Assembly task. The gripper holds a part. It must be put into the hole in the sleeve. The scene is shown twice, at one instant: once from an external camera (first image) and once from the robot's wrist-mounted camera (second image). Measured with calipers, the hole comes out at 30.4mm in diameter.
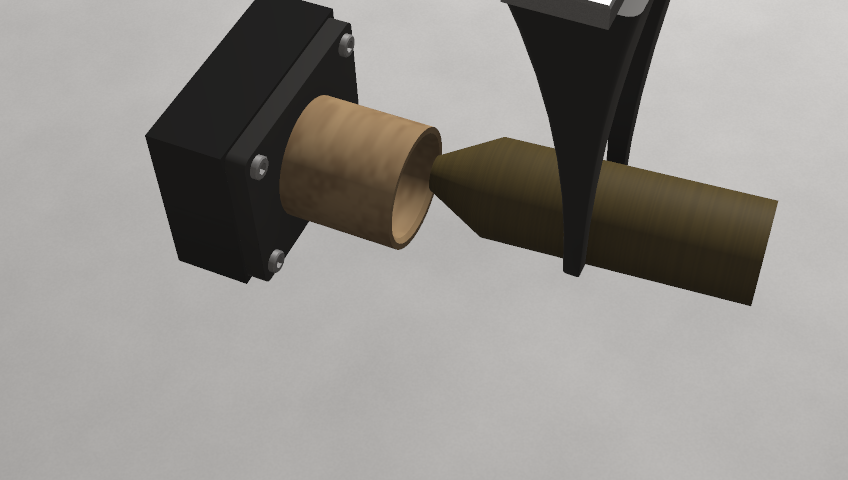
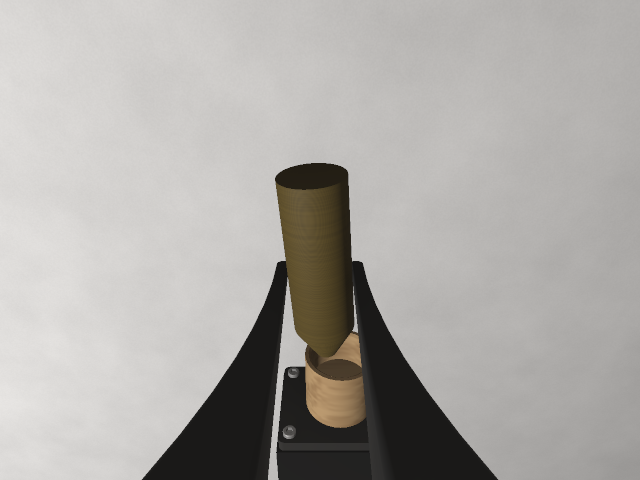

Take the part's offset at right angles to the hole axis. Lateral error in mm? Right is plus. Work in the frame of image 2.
-7.1 mm
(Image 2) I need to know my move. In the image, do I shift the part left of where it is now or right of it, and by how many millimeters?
Right of it, 7.1 mm
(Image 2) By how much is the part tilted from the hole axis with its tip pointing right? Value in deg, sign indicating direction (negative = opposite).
4.1
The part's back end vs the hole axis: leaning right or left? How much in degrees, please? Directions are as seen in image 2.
4.1° left
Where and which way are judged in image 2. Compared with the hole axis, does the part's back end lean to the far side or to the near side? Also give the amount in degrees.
0.2° to the near side
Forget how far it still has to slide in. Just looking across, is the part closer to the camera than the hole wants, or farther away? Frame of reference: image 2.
closer
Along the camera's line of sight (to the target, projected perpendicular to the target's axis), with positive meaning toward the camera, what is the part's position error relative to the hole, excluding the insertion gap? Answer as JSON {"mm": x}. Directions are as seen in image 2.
{"mm": 0.9}
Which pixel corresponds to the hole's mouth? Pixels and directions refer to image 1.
(416, 188)
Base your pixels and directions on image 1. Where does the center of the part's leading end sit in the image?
(435, 173)
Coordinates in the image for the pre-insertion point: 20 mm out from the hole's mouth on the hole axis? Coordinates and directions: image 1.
(481, 208)
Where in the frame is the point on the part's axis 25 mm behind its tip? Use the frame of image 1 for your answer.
(518, 193)
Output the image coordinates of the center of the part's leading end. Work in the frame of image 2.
(326, 350)
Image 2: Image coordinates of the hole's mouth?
(340, 353)
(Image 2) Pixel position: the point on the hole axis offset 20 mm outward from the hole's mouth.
(341, 323)
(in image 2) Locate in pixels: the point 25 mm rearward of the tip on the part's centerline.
(323, 311)
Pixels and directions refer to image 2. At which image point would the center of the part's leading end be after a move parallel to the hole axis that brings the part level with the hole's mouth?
(326, 353)
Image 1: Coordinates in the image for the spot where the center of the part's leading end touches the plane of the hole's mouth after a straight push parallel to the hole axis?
(426, 170)
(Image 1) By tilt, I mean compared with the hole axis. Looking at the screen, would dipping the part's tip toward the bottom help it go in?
No
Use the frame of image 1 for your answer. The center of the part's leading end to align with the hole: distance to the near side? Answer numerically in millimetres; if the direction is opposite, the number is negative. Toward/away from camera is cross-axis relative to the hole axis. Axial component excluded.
4.2
